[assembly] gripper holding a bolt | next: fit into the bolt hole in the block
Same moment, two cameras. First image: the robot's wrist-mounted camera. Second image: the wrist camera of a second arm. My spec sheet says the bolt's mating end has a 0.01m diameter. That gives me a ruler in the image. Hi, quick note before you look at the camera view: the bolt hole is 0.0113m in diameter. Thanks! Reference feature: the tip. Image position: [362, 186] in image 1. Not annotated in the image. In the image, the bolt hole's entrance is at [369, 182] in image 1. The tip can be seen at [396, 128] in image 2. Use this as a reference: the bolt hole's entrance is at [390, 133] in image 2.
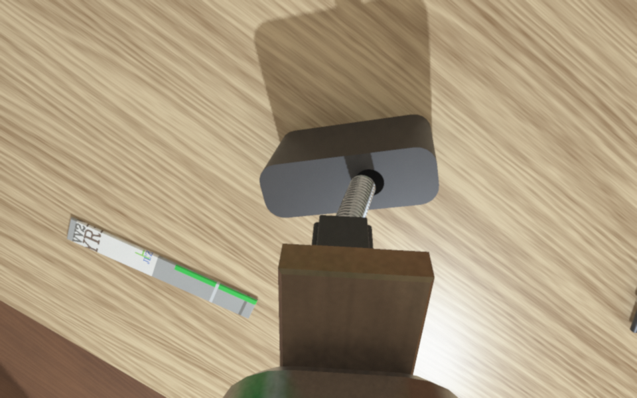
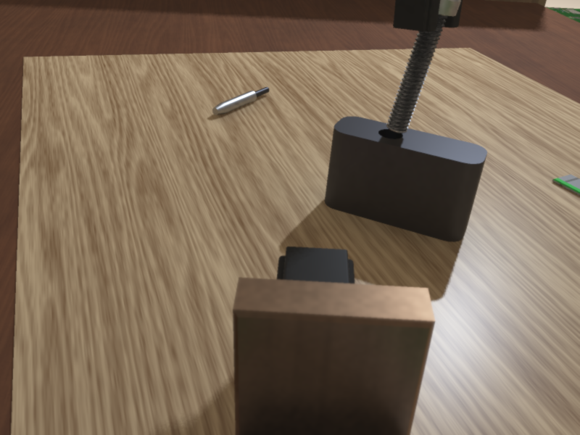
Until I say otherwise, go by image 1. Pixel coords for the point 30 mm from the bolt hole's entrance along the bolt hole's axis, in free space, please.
[364, 222]
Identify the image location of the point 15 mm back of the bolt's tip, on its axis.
[354, 207]
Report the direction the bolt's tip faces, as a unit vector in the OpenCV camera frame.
[0.26, -0.52, 0.81]
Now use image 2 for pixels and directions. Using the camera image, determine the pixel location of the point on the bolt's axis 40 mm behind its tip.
[426, 41]
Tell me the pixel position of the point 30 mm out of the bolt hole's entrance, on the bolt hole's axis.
[402, 69]
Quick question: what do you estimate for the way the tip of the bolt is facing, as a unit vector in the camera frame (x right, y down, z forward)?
[-0.22, 0.83, 0.51]
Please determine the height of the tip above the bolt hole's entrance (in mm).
3.2 mm
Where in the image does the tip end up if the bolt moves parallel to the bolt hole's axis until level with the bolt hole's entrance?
[395, 135]
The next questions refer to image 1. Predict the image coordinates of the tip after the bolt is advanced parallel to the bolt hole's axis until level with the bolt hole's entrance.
[363, 182]
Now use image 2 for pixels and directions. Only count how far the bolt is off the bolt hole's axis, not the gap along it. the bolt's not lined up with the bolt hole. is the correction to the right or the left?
to the left
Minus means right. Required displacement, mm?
2.1 mm
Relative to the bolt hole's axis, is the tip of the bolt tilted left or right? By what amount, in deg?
Left, 8.2°
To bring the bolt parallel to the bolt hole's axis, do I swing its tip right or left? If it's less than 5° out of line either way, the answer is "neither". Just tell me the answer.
Right
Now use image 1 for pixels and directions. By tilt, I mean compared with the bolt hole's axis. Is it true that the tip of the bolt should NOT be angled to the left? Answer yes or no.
no
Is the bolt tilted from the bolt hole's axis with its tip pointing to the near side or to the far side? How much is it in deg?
Near side, 5.3°
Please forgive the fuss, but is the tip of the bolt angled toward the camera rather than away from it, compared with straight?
Yes
